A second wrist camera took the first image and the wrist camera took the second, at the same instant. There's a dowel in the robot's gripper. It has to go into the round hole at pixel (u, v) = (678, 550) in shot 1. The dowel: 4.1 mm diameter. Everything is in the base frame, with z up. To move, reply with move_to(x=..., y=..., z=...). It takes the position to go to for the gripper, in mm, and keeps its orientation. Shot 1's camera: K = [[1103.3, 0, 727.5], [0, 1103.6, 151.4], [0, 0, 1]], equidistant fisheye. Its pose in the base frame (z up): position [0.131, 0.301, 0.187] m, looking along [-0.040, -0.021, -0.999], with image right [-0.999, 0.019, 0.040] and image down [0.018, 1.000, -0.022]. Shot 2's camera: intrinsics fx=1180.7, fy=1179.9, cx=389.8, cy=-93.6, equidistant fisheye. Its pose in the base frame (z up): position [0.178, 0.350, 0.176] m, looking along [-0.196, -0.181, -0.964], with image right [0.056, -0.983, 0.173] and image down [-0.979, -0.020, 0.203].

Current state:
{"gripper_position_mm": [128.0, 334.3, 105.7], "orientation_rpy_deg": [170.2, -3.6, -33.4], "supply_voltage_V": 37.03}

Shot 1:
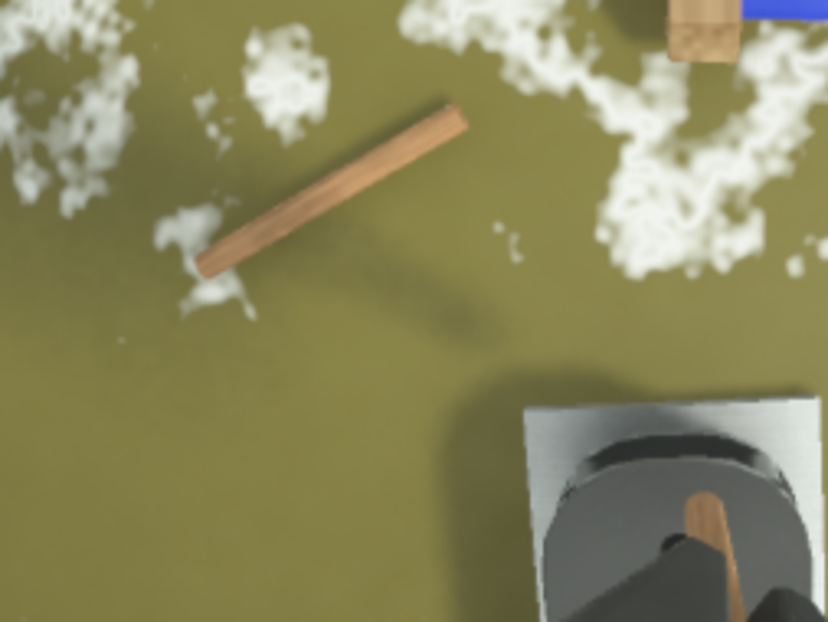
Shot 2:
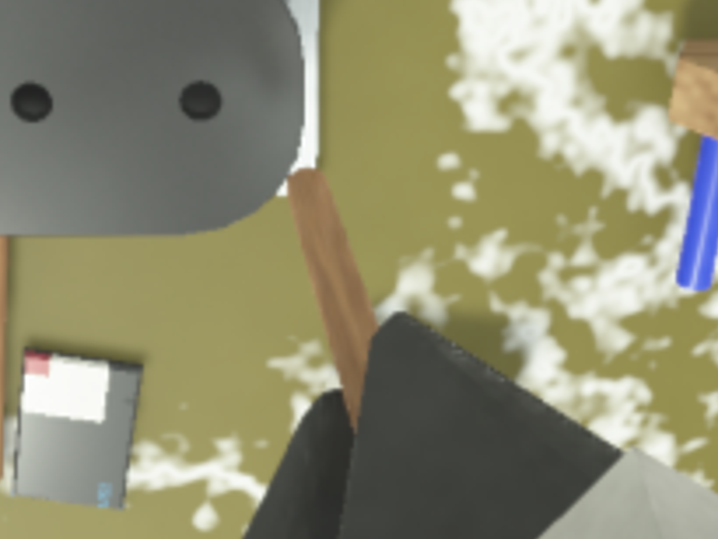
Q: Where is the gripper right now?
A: [128.0, 334.3, 105.7]
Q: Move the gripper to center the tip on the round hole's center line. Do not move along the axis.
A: move_to(x=131.0, y=344.1, z=105.7)
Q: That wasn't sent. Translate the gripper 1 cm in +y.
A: move_to(x=128.0, y=344.3, z=105.7)
